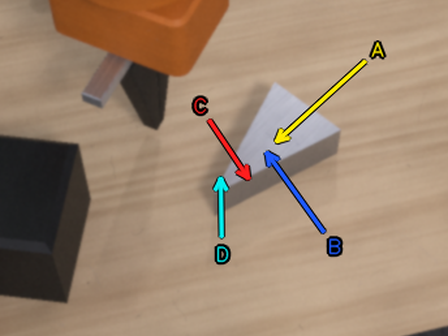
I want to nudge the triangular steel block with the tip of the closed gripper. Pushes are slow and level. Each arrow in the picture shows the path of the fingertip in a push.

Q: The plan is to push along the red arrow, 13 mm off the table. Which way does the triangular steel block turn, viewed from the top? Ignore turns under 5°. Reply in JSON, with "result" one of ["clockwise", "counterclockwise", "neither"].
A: {"result": "counterclockwise"}
